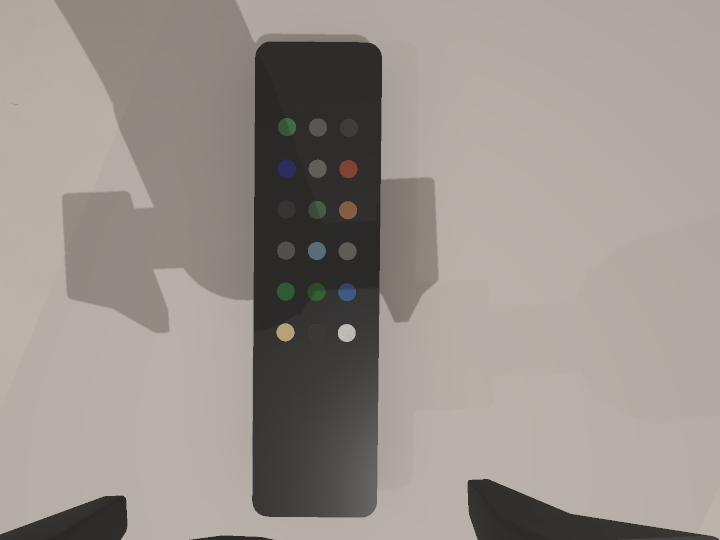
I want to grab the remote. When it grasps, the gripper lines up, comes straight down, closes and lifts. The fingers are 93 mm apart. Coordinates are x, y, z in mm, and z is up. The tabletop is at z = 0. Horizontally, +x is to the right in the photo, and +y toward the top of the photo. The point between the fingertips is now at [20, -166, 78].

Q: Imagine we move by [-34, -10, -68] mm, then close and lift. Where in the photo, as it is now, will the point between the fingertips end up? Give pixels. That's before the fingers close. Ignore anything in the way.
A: [235, 444]

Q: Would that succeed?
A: No

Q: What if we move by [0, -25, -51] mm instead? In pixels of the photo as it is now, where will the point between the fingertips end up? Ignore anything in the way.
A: [314, 503]

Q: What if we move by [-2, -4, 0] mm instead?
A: [289, 518]
